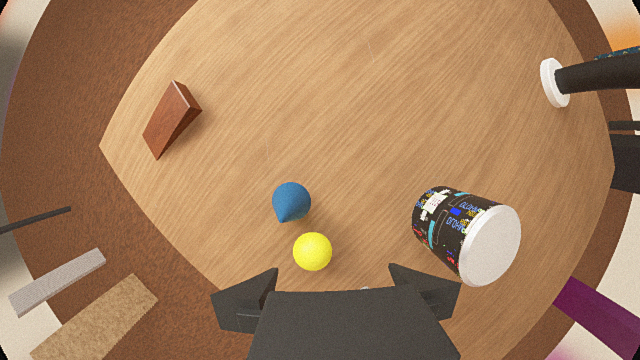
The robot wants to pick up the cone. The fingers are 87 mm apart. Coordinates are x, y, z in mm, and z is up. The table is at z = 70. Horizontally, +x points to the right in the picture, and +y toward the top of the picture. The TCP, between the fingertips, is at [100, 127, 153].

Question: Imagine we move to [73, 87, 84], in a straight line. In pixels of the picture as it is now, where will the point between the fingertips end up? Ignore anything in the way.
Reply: [305, 269]

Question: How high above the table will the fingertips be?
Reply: 14 mm

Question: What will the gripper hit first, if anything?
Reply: Nothing
